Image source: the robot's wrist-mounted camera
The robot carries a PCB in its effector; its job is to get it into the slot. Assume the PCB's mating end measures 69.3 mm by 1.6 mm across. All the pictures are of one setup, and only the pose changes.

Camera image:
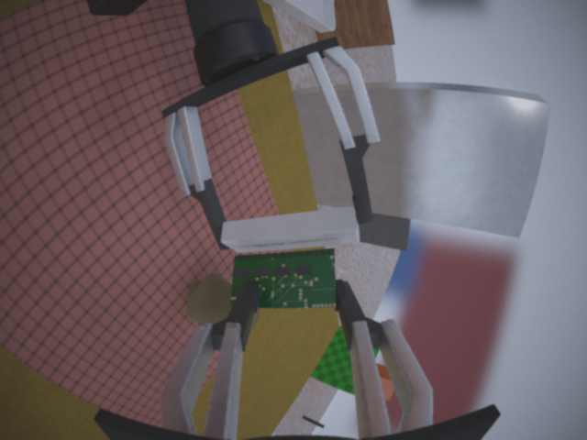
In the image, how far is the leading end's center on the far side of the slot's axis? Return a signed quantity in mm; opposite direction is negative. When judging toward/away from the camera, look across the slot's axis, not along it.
-7
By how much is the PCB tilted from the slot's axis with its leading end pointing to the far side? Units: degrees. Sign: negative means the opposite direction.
0

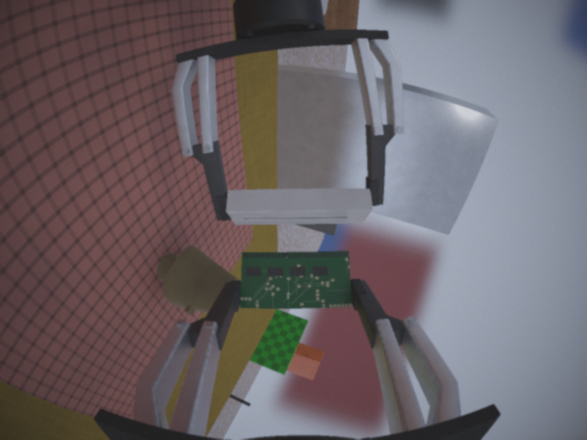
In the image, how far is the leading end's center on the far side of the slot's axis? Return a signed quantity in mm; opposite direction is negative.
0
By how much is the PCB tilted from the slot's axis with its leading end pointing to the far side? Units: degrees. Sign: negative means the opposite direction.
0
